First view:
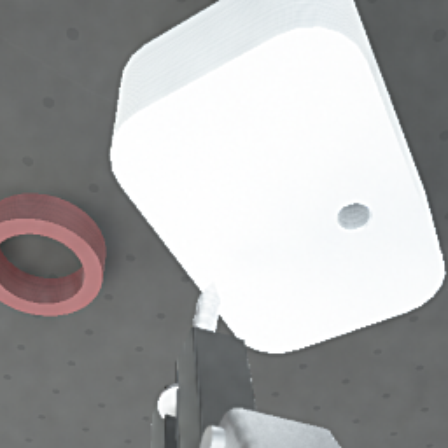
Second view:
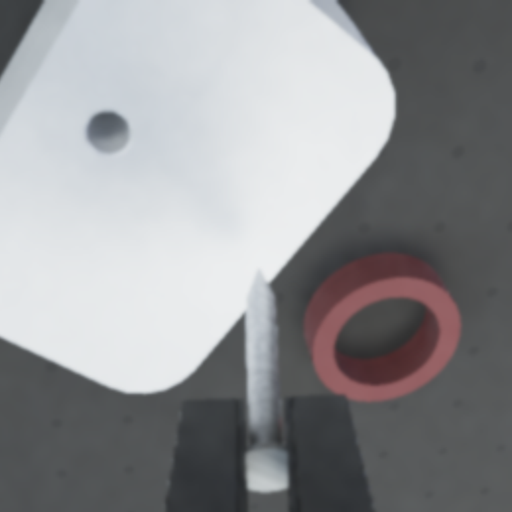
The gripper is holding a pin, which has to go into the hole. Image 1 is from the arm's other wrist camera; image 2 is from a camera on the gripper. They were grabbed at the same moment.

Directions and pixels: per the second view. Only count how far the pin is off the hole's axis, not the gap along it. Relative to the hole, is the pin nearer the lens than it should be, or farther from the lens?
Farther
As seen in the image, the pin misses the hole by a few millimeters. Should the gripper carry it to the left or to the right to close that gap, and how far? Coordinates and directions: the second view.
To the left, 18 mm
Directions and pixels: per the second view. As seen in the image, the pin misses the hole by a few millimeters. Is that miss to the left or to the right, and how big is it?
To the right, 18 mm
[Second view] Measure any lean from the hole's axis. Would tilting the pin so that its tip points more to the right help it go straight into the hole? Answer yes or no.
no
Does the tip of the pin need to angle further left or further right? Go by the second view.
Further left
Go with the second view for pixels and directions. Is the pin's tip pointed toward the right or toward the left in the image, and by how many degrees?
Toward the right, 9.5°
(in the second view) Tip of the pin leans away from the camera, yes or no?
No
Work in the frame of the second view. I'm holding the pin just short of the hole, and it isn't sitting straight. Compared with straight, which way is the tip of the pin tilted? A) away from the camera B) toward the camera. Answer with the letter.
B
